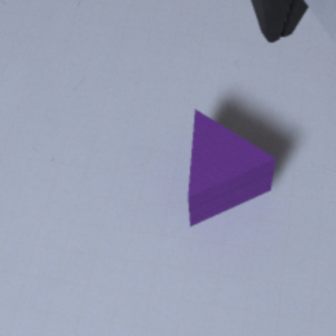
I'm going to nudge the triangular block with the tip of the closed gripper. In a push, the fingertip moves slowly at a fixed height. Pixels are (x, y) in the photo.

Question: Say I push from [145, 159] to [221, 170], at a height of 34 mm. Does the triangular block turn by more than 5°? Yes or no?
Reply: Yes
